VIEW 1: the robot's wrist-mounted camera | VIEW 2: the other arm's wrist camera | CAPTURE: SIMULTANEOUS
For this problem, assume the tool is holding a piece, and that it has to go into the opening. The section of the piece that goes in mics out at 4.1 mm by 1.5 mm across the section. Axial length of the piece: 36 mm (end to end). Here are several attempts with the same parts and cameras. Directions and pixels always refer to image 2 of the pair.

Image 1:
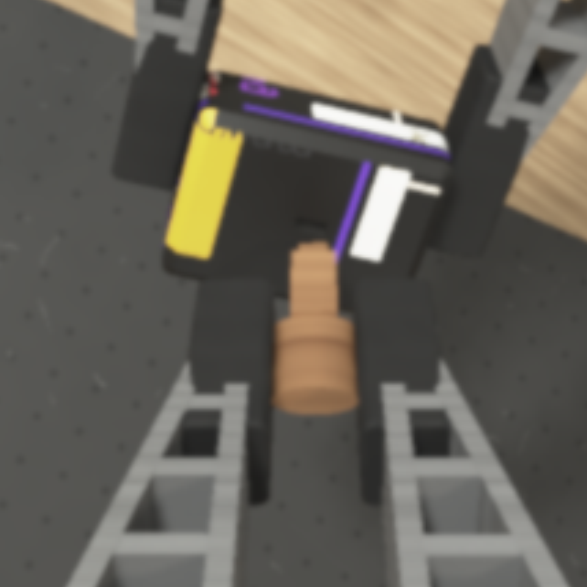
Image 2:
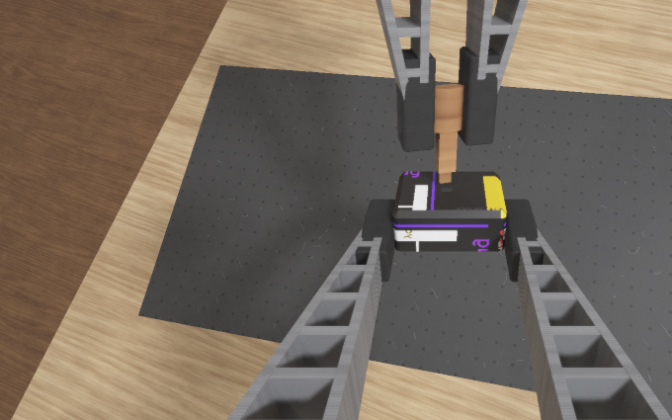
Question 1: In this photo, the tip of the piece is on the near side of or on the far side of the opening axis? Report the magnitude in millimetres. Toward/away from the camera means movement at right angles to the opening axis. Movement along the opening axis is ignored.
2.2 mm to the far side
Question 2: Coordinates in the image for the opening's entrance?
(447, 189)
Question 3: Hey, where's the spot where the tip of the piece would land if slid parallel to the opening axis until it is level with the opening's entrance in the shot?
(444, 186)

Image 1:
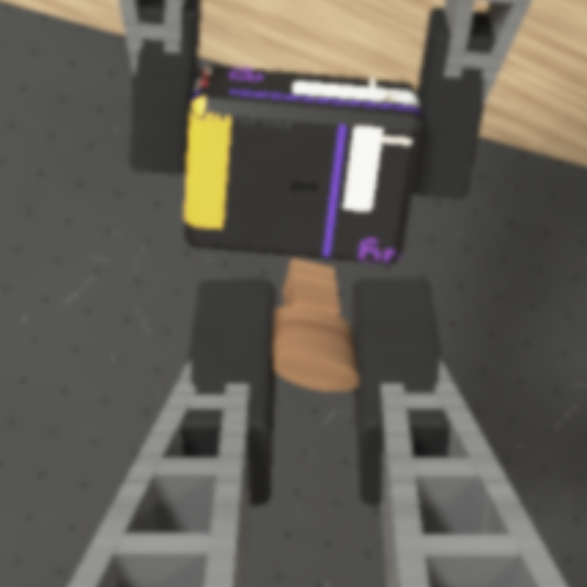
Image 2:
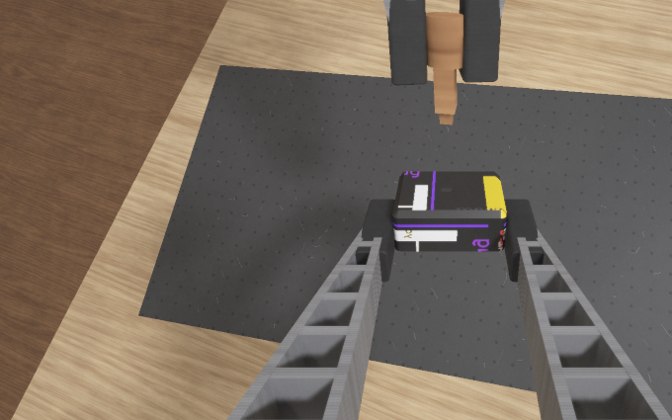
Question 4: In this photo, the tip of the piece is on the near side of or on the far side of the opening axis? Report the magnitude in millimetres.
1.3 mm to the near side
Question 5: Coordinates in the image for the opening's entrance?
(447, 189)
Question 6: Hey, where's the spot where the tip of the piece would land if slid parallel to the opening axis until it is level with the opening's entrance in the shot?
(446, 192)

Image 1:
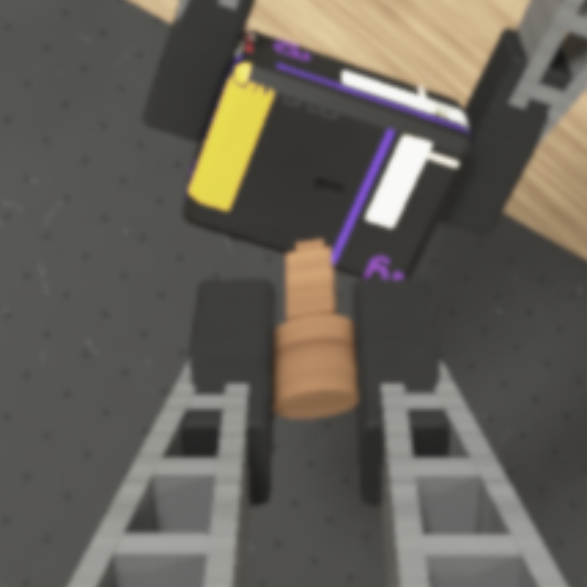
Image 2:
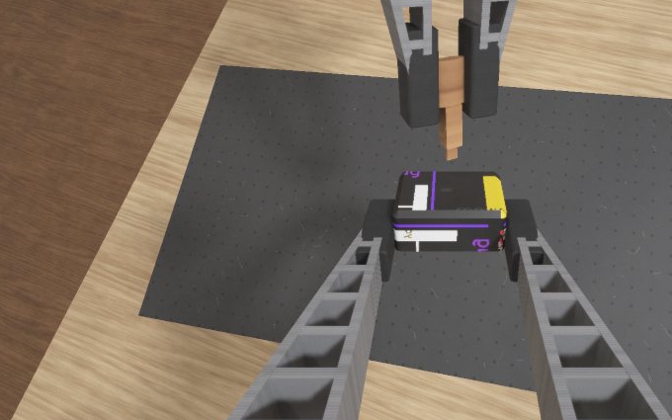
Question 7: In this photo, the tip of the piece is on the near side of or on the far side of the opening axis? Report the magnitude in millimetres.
4.8 mm to the far side
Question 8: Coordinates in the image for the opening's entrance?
(447, 189)
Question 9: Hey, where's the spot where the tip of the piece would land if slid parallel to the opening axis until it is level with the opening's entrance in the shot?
(451, 182)

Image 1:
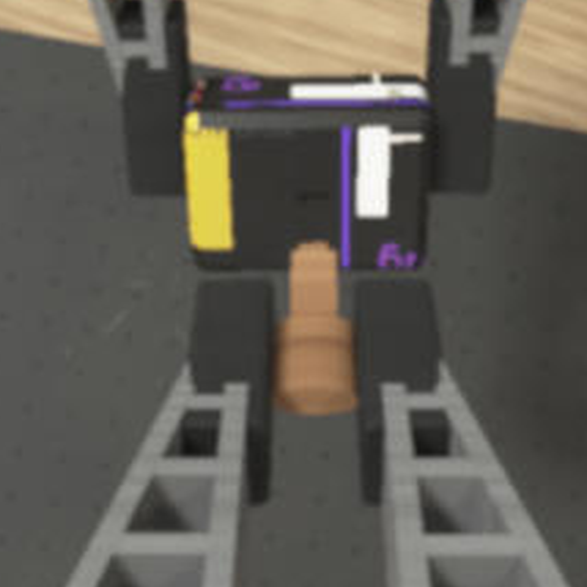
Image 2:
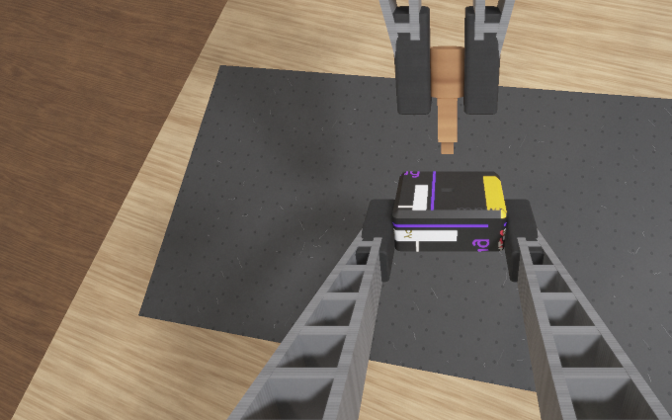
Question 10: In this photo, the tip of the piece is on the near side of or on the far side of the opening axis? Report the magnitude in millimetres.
0.0 mm
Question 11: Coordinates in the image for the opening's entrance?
(447, 189)
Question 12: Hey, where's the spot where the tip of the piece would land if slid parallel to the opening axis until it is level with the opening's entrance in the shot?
(447, 189)

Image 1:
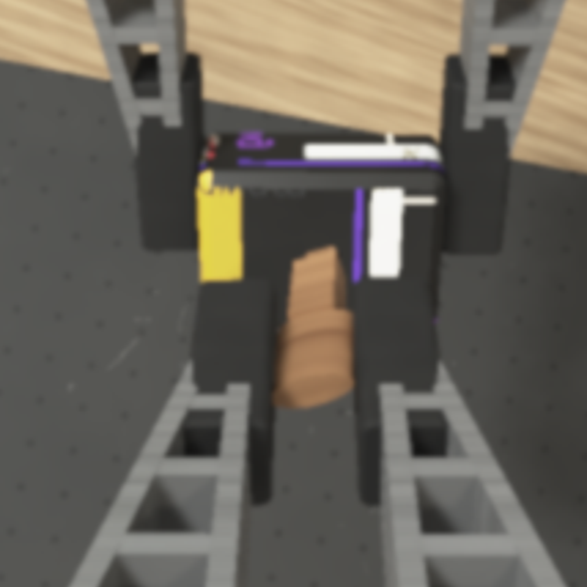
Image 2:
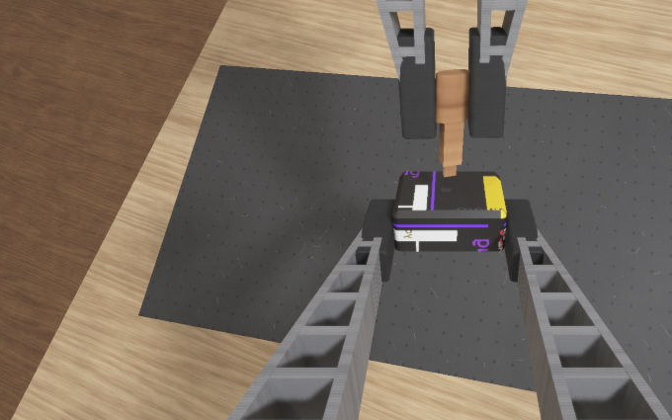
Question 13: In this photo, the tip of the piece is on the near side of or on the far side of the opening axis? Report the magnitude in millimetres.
6.8 mm to the near side
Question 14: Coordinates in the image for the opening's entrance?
(447, 189)
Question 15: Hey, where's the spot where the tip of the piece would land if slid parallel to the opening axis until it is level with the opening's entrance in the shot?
(449, 200)
